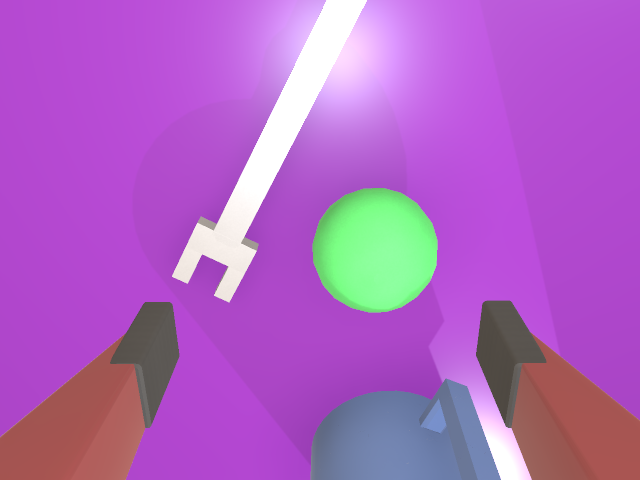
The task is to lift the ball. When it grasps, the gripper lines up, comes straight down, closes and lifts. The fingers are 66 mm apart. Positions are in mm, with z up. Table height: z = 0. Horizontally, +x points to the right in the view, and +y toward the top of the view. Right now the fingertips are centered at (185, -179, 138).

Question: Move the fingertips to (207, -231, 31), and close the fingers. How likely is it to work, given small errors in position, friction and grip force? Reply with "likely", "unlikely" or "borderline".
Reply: borderline
